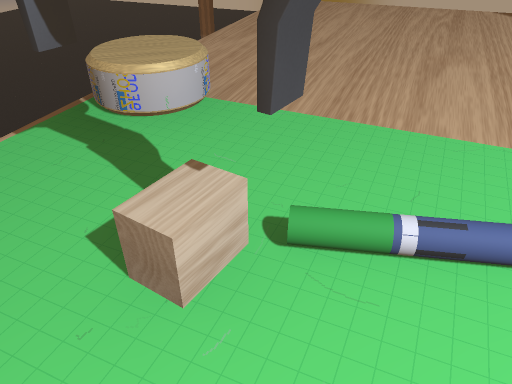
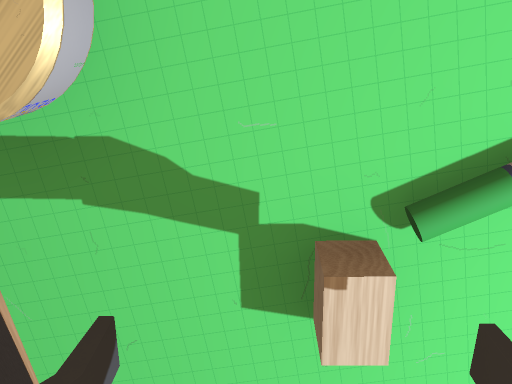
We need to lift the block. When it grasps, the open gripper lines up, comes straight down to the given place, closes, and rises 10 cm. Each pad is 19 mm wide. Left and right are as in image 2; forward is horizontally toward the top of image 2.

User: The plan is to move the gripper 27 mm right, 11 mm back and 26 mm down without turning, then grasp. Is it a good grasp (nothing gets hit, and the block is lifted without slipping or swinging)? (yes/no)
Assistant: no
